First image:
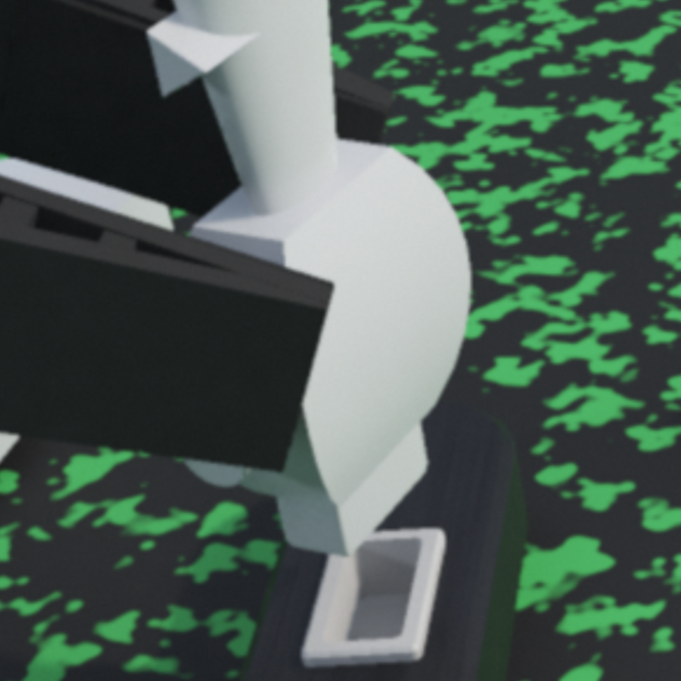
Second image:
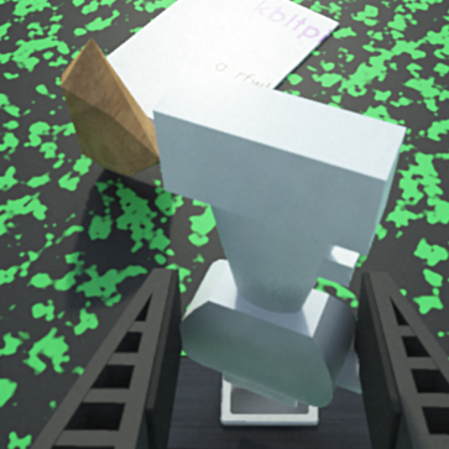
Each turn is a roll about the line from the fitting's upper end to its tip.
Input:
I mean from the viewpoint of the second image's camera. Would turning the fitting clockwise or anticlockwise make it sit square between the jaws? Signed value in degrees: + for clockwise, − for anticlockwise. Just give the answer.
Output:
-21.2
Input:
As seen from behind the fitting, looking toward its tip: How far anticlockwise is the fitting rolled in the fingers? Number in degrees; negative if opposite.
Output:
-21.2
